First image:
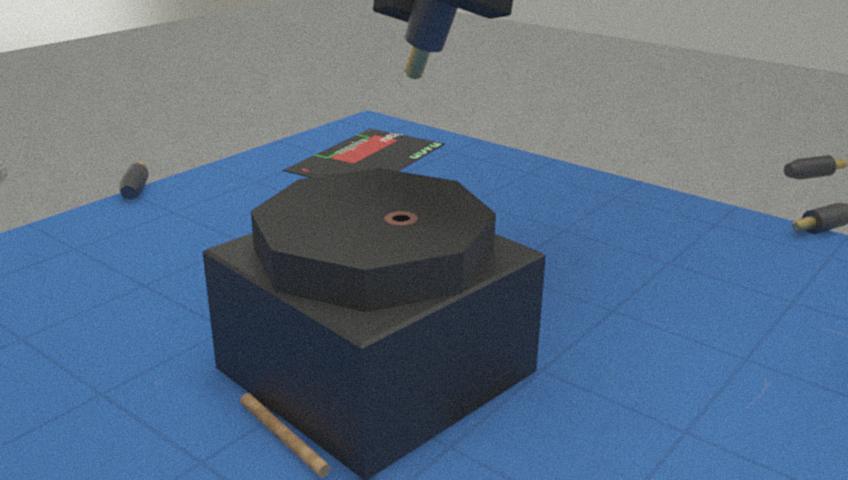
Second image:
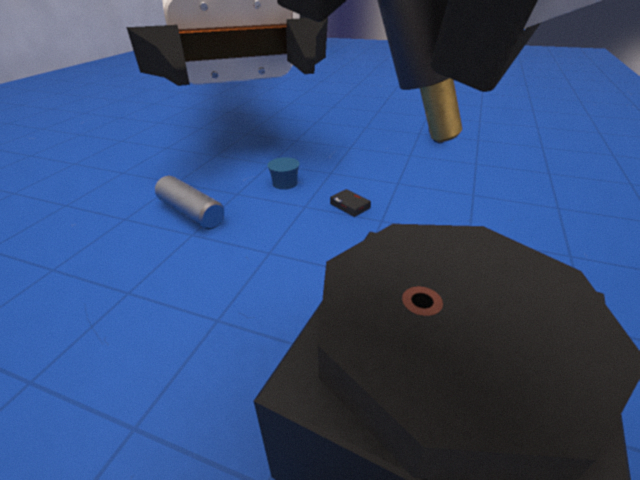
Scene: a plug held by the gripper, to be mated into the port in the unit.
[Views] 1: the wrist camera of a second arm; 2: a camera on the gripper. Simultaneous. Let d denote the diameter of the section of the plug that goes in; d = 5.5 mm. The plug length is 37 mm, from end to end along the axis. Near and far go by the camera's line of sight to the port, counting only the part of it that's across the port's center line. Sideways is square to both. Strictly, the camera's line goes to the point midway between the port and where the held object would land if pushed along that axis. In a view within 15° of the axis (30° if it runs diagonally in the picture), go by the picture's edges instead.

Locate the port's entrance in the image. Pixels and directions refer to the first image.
(401, 218)
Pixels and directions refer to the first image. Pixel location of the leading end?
(412, 75)
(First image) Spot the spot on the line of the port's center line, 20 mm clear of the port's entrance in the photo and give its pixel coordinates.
(400, 157)
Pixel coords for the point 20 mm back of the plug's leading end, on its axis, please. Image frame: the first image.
(433, 12)
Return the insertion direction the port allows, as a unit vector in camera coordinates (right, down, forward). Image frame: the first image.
[-0.01, 0.90, 0.43]
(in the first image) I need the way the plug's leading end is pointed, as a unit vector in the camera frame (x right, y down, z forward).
[-0.30, 0.76, 0.58]
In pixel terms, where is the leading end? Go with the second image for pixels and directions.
(447, 137)
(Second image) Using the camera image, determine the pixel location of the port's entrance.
(422, 300)
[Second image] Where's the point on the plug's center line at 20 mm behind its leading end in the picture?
(422, 16)
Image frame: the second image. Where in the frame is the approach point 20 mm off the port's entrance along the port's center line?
(435, 238)
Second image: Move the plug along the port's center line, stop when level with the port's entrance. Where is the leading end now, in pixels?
(414, 307)
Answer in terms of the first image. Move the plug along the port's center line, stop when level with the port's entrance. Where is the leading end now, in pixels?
(411, 216)
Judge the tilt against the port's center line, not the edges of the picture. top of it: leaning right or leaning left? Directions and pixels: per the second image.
left
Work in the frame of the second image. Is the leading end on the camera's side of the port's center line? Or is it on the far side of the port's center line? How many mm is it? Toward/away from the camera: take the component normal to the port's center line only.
Camera's side, 3.1 mm
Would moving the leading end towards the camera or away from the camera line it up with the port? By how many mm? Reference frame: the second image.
Away, 3.1 mm
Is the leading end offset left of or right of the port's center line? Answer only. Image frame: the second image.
Left
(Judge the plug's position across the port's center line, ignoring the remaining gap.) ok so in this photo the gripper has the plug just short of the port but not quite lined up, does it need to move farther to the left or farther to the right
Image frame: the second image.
farther to the right
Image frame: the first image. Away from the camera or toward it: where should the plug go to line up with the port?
Toward it
